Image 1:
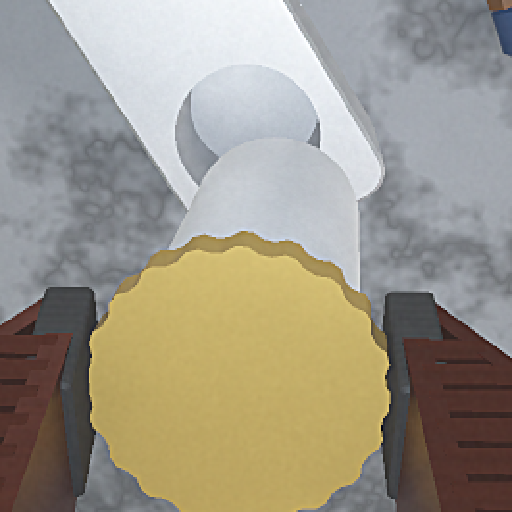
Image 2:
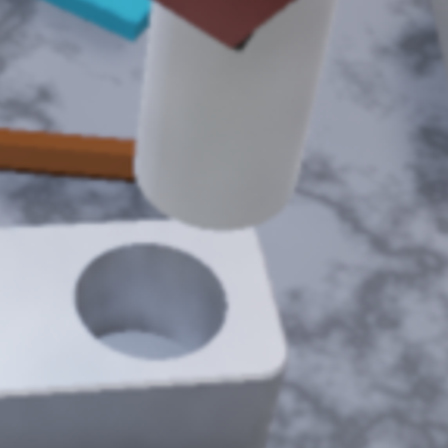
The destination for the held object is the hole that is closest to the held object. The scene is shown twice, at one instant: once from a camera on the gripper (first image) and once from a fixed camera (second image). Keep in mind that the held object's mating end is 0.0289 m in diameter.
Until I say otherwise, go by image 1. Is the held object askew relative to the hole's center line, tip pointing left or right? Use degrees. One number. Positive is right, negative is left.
3
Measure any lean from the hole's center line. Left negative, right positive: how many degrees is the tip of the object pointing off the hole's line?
3°
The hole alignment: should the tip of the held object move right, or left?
left
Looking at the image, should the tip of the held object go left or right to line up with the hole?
left
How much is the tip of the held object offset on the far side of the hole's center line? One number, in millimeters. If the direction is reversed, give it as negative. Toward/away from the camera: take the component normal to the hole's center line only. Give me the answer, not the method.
5.2
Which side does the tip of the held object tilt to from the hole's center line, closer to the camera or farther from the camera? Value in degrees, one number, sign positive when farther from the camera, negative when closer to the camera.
-1
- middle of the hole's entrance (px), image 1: x=247, y=136
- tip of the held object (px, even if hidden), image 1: x=276, y=214
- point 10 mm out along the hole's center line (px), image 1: x=244, y=148
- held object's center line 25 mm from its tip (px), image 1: x=264, y=268
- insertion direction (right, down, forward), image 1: [0.01, -0.28, 0.96]
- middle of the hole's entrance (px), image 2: x=151, y=299
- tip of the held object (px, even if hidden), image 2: x=215, y=173
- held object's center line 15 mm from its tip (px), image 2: x=225, y=114
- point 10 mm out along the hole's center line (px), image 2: x=156, y=265
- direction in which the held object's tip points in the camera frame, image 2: [-0.07, 0.59, 0.81]
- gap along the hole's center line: 31.3 mm
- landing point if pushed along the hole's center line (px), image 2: x=194, y=287
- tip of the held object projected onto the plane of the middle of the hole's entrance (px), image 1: x=281, y=165
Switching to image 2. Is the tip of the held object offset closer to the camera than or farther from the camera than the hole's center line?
farther
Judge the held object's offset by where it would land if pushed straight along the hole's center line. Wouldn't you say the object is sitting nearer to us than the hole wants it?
No
